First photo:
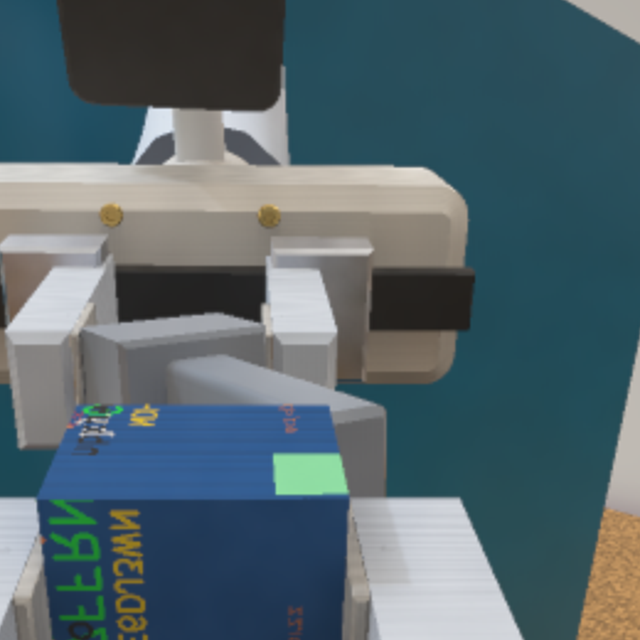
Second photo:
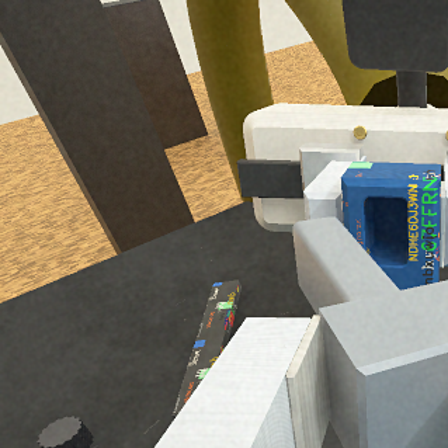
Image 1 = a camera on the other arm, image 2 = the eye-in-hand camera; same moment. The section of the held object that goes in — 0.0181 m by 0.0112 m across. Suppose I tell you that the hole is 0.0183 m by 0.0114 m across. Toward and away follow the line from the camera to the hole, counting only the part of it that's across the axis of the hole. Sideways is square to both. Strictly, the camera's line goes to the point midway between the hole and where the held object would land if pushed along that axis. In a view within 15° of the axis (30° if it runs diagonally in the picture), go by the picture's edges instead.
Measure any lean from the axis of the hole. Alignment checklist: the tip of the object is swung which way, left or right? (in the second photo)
left

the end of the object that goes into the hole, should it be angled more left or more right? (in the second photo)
right

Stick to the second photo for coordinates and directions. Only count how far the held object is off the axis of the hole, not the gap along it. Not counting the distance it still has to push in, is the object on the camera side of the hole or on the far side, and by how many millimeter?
On the far side, 8 mm.

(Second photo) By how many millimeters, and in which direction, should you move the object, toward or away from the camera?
8 mm toward the camera

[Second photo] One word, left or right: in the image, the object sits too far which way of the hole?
left

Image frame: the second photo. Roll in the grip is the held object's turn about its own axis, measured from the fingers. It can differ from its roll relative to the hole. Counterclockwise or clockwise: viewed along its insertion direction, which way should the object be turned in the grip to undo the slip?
It should be turned counterclockwise in the grip.

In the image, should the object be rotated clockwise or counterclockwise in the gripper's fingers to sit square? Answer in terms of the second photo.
counterclockwise

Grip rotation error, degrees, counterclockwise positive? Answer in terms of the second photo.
-2°
